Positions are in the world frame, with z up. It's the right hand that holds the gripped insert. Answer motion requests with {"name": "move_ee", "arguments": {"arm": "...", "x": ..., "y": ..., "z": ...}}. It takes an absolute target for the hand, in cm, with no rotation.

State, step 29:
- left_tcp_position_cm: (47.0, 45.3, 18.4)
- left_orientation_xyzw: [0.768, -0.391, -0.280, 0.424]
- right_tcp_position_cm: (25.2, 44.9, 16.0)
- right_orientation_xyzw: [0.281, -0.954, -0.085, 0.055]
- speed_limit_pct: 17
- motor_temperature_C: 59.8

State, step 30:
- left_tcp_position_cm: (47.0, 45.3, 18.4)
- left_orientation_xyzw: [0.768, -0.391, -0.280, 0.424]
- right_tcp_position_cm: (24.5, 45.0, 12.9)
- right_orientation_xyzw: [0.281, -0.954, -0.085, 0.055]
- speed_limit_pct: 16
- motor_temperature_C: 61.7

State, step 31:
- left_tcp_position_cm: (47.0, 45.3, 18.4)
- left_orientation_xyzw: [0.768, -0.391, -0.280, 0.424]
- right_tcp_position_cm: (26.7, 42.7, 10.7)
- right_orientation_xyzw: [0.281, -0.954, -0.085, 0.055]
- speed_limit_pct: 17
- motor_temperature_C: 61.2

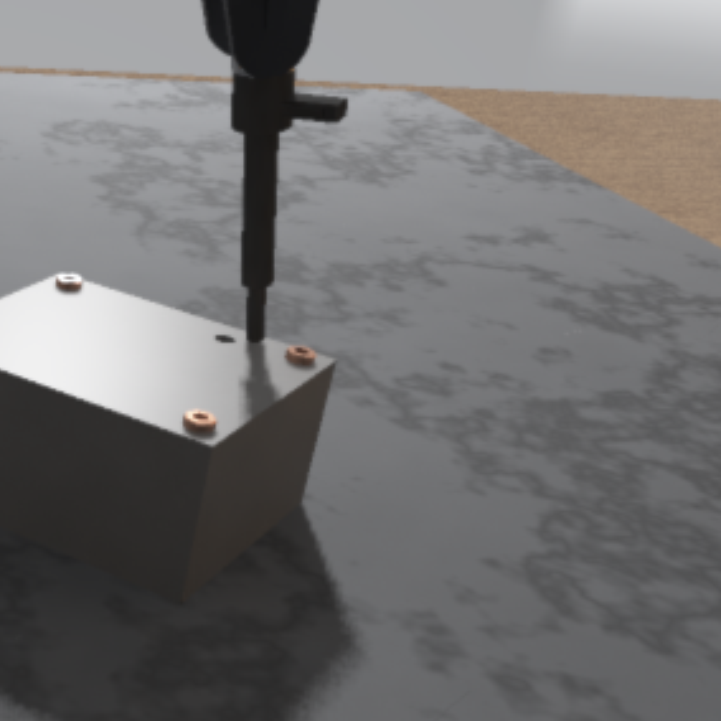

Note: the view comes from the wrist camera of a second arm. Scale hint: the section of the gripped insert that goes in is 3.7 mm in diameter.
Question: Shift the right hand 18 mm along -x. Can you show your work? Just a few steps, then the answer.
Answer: Now at (26.7, 42.7, 10.7)
Move by (-1.8, 0.0, 0.0)
x: 26.7 - 1.8 = 24.9
y: 42.7 + 0.0 = 42.7
z: 10.7 + 0.0 = 10.7
So: {"name": "move_ee", "arguments": {"arm": "right", "x": 24.9, "y": 42.7, "z": 10.7}}
